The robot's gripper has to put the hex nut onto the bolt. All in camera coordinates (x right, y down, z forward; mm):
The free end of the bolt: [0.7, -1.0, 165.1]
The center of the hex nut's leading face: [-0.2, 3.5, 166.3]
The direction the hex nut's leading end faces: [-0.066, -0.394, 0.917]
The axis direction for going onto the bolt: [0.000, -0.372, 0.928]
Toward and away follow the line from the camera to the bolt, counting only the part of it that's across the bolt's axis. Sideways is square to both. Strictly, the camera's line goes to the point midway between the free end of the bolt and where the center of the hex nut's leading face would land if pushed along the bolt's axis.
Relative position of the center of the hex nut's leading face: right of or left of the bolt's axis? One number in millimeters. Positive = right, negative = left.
-0.9
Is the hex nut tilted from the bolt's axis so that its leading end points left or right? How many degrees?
Left, 4°
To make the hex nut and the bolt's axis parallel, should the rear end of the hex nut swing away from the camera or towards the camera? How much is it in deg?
Towards, 1°
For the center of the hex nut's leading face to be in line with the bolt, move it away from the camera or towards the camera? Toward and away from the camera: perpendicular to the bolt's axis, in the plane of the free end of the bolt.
Towards
